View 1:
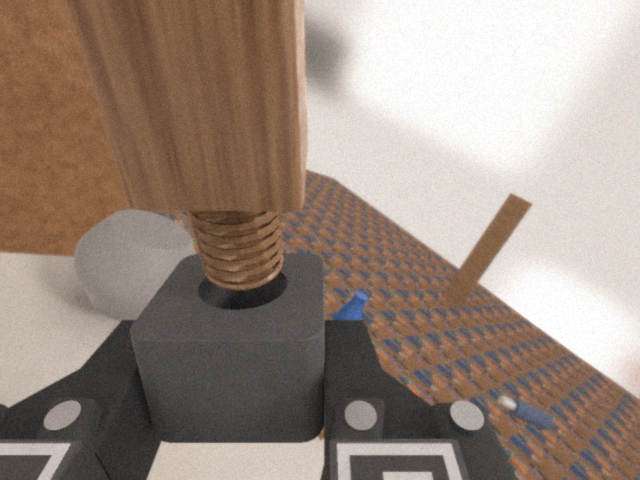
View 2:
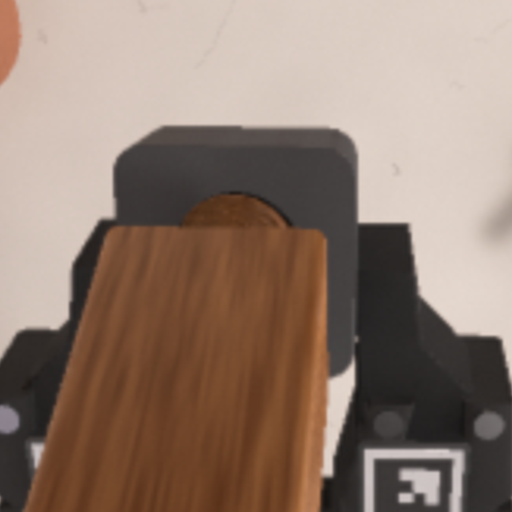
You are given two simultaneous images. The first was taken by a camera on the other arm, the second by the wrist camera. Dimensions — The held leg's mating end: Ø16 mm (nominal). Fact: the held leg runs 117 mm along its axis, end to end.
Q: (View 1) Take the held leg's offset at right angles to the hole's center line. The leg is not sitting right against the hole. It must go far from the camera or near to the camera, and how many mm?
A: Near to the camera, by 1.9 mm.
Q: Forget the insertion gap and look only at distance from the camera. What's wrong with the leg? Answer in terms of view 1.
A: Too far from the camera.
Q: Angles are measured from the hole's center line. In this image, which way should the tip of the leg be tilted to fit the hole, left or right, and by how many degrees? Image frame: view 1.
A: Left, 2 degrees
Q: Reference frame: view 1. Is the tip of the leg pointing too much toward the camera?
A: No
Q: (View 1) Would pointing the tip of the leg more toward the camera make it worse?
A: No
